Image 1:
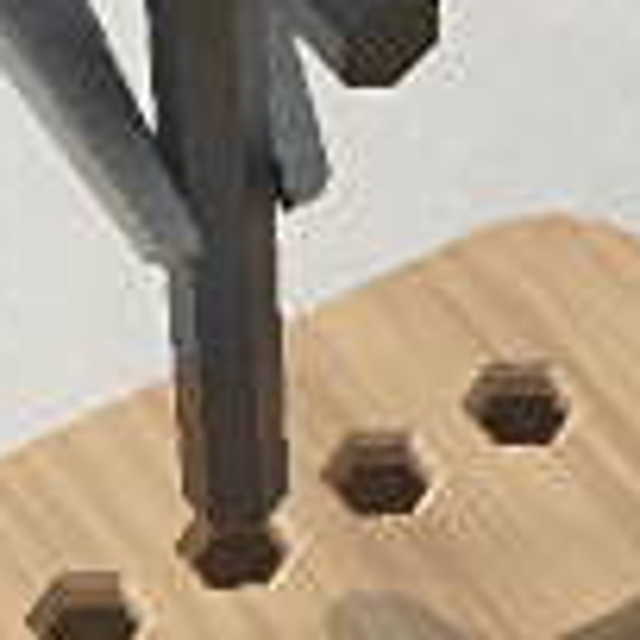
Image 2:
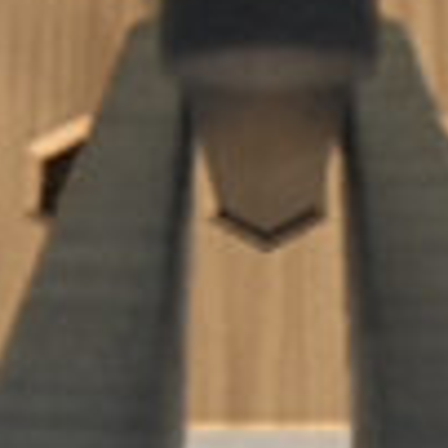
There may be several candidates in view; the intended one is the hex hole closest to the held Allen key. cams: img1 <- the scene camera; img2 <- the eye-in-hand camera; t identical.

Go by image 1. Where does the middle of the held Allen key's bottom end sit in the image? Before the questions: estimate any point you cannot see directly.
[236, 497]

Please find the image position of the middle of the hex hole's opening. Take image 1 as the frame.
[238, 544]

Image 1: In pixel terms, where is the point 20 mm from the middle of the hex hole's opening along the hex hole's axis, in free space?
[228, 365]

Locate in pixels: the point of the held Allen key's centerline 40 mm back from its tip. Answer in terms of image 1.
[212, 113]

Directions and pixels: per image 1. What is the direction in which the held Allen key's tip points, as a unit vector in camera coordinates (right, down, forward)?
[0.00, 0.70, 0.72]

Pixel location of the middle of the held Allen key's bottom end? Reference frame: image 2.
[266, 176]

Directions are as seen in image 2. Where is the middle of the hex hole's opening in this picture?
[266, 185]

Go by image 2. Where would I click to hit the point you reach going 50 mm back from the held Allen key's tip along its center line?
[268, 40]

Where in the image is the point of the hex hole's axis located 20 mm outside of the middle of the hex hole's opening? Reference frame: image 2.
[266, 149]

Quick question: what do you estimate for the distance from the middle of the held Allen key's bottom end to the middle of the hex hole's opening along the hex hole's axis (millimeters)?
5 mm

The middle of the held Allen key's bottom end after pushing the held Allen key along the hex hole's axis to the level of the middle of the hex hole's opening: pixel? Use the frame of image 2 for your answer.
[266, 184]

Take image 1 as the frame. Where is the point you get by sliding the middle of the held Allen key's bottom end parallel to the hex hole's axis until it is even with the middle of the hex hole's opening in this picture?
[239, 544]

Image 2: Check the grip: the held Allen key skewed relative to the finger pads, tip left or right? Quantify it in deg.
0°
